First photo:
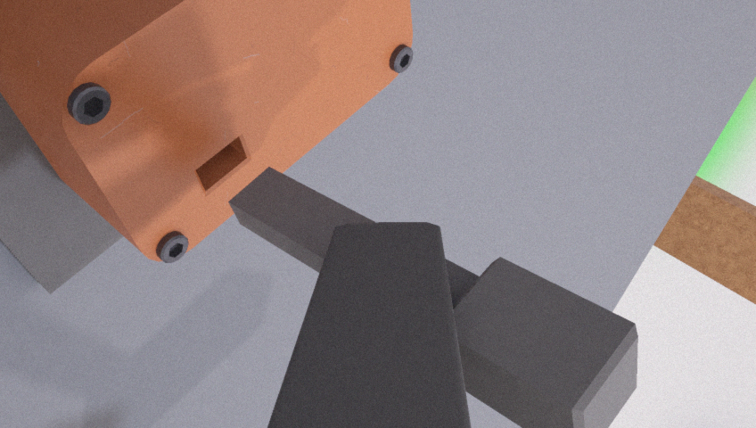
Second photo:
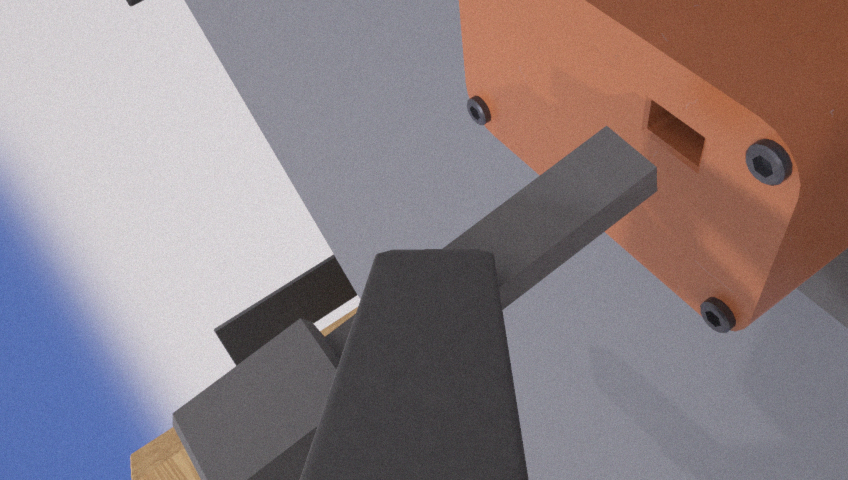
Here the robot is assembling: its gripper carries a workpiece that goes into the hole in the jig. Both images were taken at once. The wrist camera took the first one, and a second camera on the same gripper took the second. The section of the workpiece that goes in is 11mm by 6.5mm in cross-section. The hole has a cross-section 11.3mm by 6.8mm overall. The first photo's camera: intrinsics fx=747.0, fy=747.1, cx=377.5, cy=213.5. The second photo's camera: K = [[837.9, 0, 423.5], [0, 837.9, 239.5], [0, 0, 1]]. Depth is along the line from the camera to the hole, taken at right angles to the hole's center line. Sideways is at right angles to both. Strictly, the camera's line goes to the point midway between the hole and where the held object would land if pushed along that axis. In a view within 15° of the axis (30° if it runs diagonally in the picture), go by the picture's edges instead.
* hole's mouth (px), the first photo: x=224, y=165
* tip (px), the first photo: x=254, y=195
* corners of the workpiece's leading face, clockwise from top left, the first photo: x=228, y=201, x=269, y=166, x=279, y=189, x=240, y=224
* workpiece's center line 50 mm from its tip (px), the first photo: x=452, y=307
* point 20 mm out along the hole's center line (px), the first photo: x=290, y=215
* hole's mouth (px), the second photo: x=672, y=134
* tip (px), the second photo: x=631, y=158
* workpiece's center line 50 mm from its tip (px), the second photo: x=370, y=356
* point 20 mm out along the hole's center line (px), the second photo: x=577, y=197
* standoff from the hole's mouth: 0.9 cm
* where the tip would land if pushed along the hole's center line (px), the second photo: x=676, y=128
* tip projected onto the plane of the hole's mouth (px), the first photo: x=224, y=172

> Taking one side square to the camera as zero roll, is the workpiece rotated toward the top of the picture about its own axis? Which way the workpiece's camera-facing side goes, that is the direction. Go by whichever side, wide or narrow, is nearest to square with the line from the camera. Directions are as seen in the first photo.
yes

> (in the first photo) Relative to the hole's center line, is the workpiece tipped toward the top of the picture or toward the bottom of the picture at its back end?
up

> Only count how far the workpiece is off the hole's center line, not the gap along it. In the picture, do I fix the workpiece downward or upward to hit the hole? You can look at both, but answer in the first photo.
Fix it upward in the picture.

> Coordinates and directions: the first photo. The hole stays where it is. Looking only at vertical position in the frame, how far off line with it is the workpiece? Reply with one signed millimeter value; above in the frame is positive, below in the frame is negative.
-1 mm

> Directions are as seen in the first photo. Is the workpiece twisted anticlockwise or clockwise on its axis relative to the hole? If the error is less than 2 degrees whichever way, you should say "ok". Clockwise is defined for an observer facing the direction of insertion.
ok

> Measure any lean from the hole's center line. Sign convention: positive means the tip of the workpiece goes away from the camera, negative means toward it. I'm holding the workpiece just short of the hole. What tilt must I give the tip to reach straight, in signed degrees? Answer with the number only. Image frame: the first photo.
-9

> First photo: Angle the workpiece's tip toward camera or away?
toward

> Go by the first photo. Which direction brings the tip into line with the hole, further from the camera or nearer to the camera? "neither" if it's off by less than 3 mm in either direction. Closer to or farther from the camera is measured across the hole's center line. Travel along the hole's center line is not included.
neither
